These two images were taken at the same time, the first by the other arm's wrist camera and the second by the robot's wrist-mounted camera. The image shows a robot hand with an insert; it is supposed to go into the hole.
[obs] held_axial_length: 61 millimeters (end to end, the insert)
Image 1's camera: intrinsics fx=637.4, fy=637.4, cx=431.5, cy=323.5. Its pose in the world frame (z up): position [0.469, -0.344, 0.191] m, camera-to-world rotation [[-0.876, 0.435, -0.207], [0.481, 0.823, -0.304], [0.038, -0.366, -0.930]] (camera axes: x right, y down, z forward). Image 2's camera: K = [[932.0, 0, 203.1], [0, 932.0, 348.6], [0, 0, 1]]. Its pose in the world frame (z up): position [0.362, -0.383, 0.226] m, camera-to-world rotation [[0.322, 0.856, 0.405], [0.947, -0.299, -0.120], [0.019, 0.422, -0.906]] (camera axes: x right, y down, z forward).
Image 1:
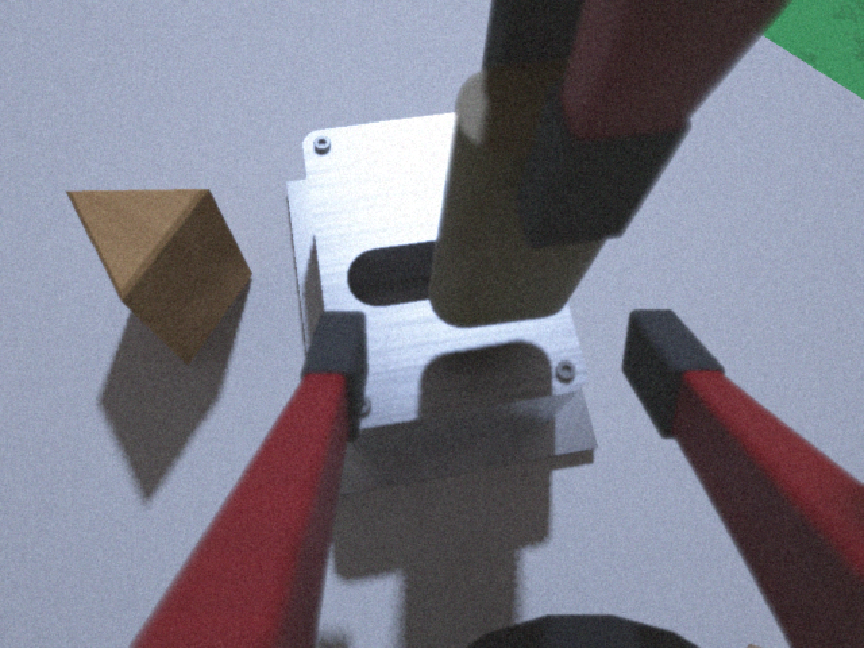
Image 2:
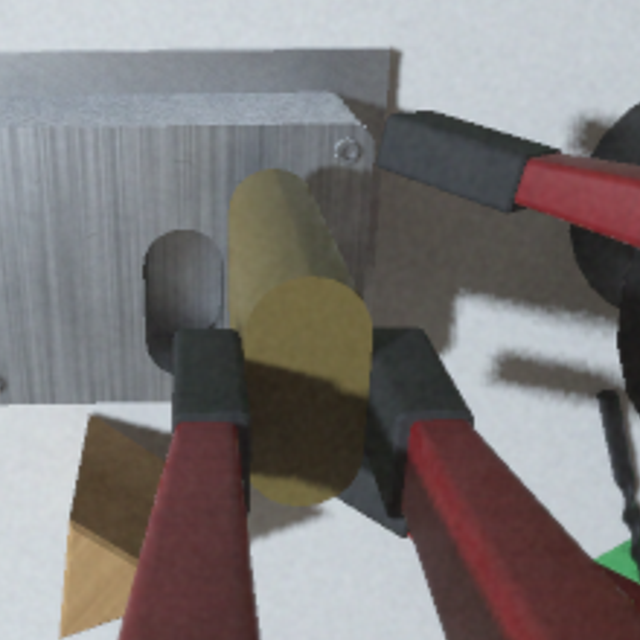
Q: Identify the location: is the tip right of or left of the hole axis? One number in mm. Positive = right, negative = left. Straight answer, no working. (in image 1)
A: 21.9
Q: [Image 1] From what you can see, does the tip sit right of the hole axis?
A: yes
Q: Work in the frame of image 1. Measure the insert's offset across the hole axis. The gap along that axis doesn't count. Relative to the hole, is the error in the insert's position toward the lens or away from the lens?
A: Toward the lens
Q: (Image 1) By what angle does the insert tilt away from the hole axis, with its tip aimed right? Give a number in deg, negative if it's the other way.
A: -1
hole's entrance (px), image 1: [411, 272]
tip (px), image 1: [499, 291]
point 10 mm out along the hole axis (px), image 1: [412, 254]
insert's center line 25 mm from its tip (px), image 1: [521, 235]
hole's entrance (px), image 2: [184, 305]
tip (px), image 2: [270, 255]
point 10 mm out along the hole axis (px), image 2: [184, 323]
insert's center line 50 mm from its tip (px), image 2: [297, 362]
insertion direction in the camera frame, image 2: [-0.02, -0.42, 0.91]
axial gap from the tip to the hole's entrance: 17.9 mm
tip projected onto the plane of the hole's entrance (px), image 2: [263, 226]
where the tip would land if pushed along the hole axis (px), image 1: [490, 320]
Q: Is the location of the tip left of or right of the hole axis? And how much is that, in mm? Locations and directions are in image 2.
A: right, 18.4 mm
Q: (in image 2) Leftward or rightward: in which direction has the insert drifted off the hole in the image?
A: Rightward
